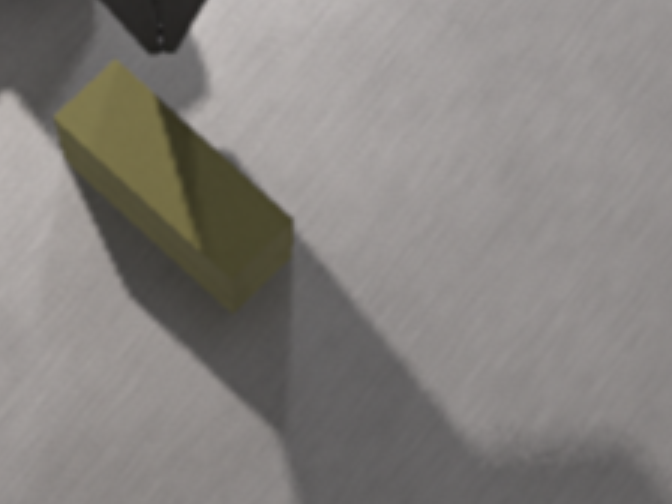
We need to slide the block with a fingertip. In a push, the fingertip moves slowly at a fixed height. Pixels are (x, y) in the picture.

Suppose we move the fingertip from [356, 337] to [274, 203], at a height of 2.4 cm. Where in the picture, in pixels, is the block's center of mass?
[175, 188]

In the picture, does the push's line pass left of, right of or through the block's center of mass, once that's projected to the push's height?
Right of it

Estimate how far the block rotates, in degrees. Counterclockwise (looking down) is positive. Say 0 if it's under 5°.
13
